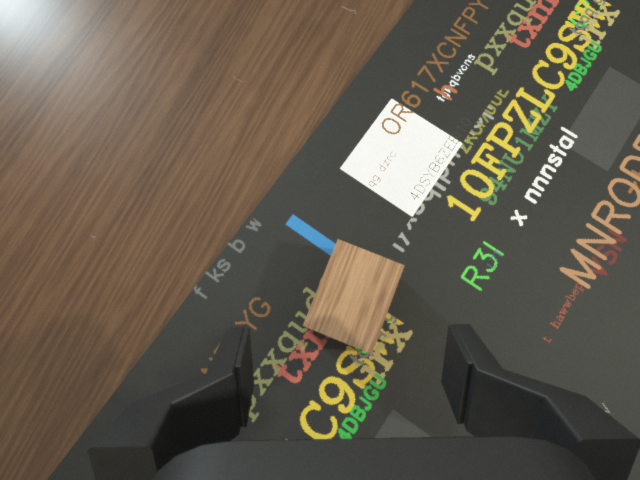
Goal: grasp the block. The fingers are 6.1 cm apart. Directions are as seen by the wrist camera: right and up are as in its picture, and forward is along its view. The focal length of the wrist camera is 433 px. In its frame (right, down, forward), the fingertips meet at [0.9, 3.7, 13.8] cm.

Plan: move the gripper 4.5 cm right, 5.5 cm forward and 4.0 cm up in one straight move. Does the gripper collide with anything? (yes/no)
yes

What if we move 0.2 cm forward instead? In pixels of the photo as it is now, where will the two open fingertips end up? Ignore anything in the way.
[253, 354] and [442, 351]

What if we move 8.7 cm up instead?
[252, 81] and [444, 79]

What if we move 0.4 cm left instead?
[240, 356] and [433, 353]
